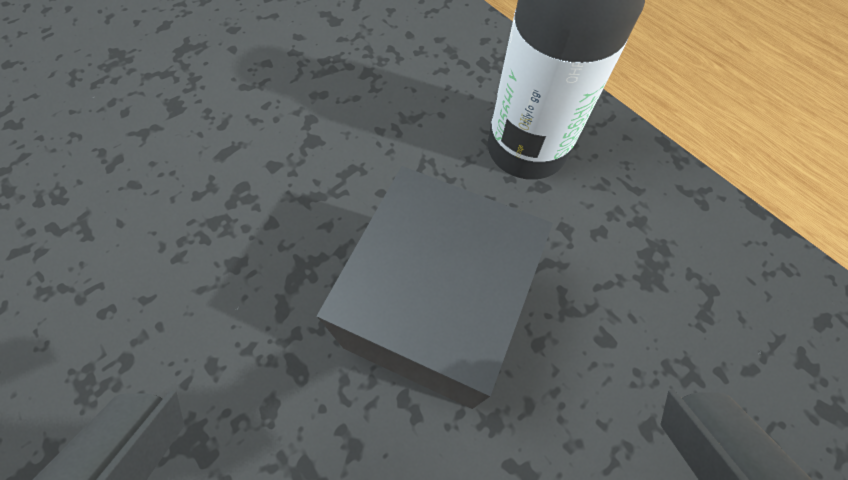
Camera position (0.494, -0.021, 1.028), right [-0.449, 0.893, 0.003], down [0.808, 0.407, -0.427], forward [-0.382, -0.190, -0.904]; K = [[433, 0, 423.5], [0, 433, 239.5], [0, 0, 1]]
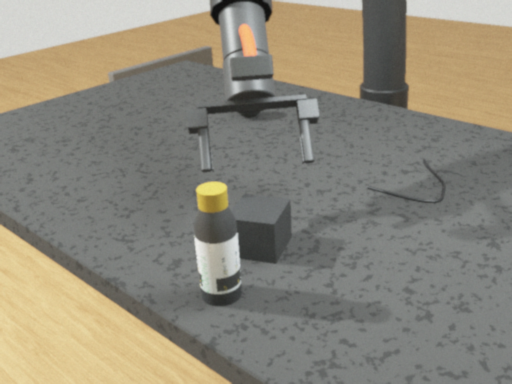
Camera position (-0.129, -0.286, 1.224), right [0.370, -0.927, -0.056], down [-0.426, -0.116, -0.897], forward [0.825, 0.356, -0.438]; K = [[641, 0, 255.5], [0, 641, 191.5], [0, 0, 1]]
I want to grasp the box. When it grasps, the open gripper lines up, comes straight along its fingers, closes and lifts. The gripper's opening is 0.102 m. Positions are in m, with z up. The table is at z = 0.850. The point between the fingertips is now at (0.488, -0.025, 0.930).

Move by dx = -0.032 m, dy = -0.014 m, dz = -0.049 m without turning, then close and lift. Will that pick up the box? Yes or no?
Yes

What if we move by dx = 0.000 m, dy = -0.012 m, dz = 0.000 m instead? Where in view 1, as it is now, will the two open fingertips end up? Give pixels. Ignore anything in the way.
(136, 380) and (607, 380)

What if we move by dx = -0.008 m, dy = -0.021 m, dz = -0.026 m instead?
(188, 353) and (549, 352)

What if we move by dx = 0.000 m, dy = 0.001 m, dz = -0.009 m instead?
(203, 412) and (648, 411)

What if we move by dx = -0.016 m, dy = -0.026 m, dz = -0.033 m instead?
(202, 324) and (535, 324)

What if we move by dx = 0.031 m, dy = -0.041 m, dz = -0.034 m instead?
(50, 453) and (424, 453)

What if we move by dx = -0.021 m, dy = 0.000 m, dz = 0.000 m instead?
(242, 320) and (685, 320)
